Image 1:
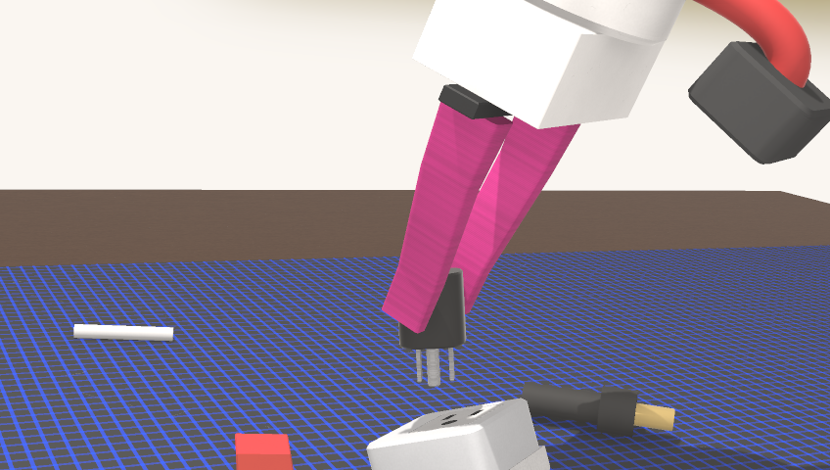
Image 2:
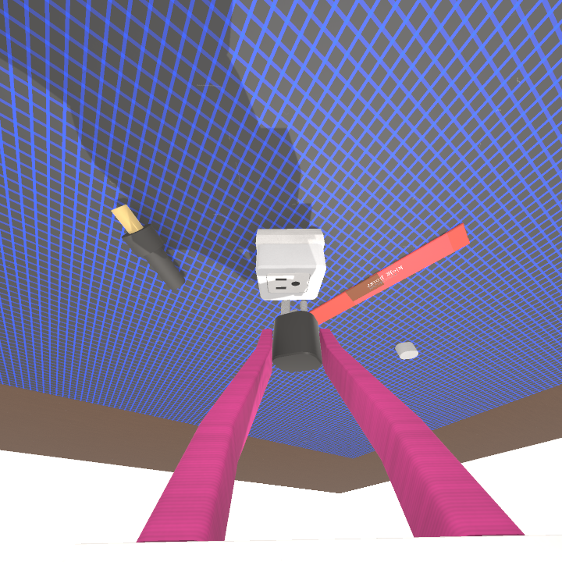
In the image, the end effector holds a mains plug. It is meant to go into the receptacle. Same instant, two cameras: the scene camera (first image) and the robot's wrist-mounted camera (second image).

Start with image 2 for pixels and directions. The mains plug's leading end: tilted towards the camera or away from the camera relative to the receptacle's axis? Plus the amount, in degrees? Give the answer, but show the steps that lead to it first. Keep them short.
If it were straight, the mains plug would be seen about 65° from end-on
It's seen about 53° from end-on
Its tail end leans 65 - 53 = 12° towards the camera, so its leading end points away from the camera
Answer: Away, 12°

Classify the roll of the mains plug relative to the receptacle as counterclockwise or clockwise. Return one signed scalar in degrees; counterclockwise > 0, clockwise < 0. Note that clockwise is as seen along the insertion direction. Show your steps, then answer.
Across its leading end, its midline runs from (285, 306) to (306, 301)
Matched to the receptacle, that would run from (284, 303) to (307, 304)
So it's rolled about 26° counterclockwise
Answer: 26

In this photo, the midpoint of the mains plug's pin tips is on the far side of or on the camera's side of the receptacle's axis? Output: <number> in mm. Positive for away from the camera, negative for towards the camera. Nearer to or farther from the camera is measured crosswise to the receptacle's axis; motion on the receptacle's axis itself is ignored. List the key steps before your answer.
Image 2: leading end at (295, 303), receptacle at (287, 283)
Image 1: leading end at (435, 382), receptacle at (456, 418)
Let g be the gap along the axis, d the offset away from image 2's camera, and s the offset to the right in image 2
s ≈ 5.3 mm
In image 2 it looks 14.7 mm out along the axis: 0.86 g + 0.51 d - 0.01 s = 14.7
In image 1 it looks -4.4 mm across the axis (right is positive): -0.88 d - 0.47 s = -4.4
Solving: g = 15.9 mm, d = 2.2 mm
Answer: 2.2

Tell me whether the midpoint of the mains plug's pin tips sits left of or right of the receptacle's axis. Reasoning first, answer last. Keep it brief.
Leading end at (295, 303), receptacle at (287, 283)
Gap along the axis ≈ 15.9 mm
Pushed straight in, it lands at (294, 285)
Its miss has a component of 6.9 px right
Scale that way ≈ 1.31 px/mm
Offset = 6.9 / 1.31 = 5.3 mm
Answer: Right

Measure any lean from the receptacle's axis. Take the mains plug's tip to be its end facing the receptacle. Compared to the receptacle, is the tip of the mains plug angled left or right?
Right.

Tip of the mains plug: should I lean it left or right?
Left.
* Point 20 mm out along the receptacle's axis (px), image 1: (443, 368)
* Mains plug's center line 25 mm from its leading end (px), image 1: (432, 318)
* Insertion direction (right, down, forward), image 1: [0.25, 0.97, 0.00]
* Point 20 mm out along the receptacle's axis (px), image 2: (288, 308)
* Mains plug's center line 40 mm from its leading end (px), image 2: (296, 358)
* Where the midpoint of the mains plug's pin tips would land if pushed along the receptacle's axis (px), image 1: (445, 422)
